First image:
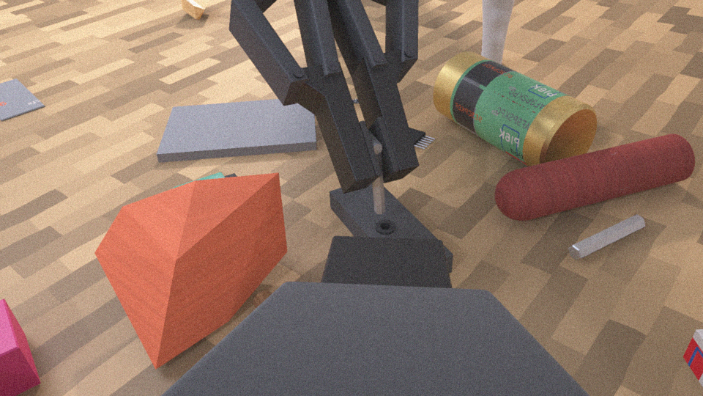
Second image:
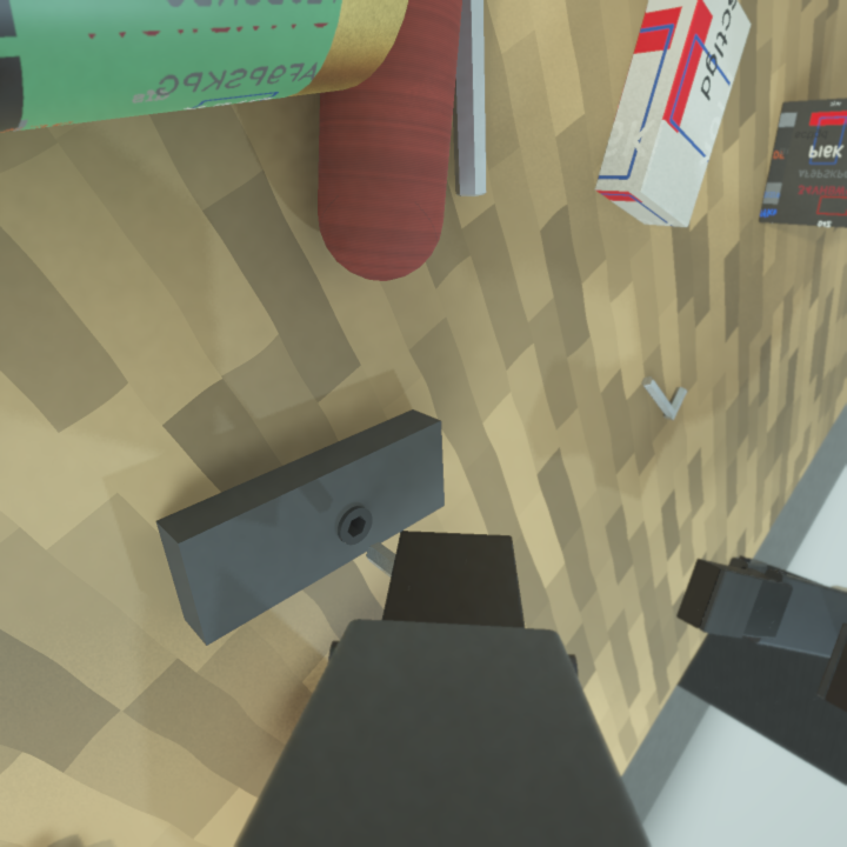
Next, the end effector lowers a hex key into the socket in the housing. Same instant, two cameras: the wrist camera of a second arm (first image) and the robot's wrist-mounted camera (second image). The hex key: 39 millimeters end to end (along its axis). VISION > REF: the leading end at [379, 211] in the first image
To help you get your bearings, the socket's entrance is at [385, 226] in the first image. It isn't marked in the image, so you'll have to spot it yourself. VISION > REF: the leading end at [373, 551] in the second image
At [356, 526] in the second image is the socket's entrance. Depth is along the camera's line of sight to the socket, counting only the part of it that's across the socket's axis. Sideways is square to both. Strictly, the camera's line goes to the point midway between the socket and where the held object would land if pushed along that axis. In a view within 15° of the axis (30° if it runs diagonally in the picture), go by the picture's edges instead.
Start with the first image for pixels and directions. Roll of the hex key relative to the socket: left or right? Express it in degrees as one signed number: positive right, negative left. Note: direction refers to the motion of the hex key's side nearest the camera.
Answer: -6

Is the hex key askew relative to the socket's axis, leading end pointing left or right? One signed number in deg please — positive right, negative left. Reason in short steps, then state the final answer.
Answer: Leading end at [379, 211]
30 mm back along its center line: [375, 158]
If it were straight, that would be at [379, 157]
The difference has a component of 3.4 px left
At about 2.32 px/mm, that's 3.4 / 2.32 = 1.5 mm
Its rear end leans asin(1.5 / 30) = 3° that way, so its leading end points right
Answer: 3

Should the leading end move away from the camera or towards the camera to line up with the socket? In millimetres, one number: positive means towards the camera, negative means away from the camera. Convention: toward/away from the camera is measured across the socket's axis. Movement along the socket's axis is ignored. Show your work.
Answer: The first image: leading end at [379, 211], socket at [385, 226]
The second image: leading end at [373, 551], socket at [356, 526]
Let g be the gap along the axis, d the offset away from the first image's camera, and s the offset to the right in the first image
s ≈ -2.5 mm
In the first image it looks 6.8 mm out along the axis: 0.77 g + 0.64 d = 6.8
In the second image it looks 6.3 mm out along the axis: 0.73 g - 0.63 d - 0.25 s = 6.3
Solving: g = 8.3 mm, d = 0.6 mm
Answer: 0.6
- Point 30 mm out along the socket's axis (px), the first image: [385, 173]
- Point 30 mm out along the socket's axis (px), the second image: [445, 584]
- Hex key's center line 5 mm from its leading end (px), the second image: [387, 561]
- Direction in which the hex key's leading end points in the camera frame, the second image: [-0.68, -0.34, 0.65]
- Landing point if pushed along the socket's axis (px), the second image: [351, 536]
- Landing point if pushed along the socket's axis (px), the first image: [380, 225]
